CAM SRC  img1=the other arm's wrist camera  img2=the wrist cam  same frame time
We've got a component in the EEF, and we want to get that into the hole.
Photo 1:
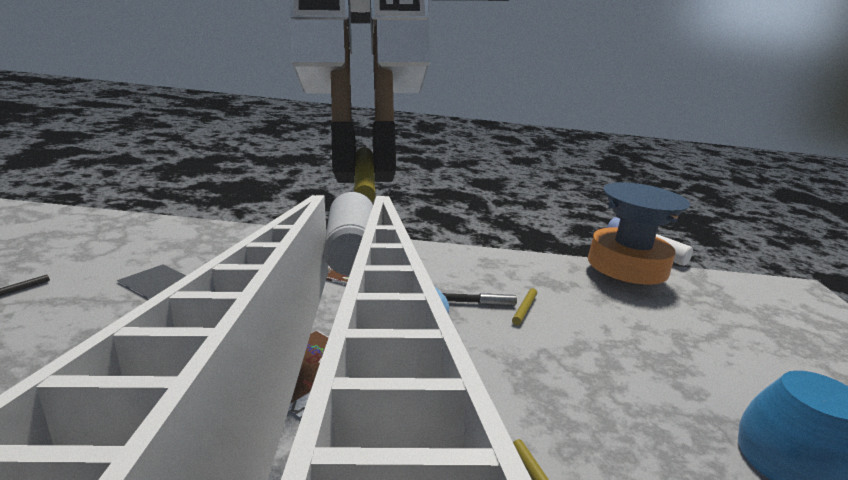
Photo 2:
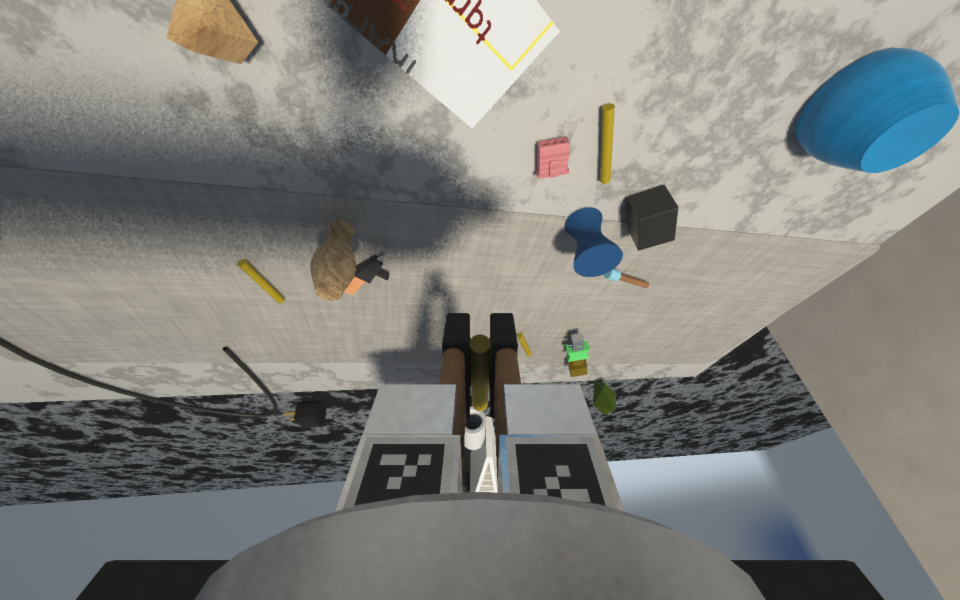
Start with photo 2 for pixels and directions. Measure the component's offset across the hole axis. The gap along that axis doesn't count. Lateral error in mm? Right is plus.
3.0 mm
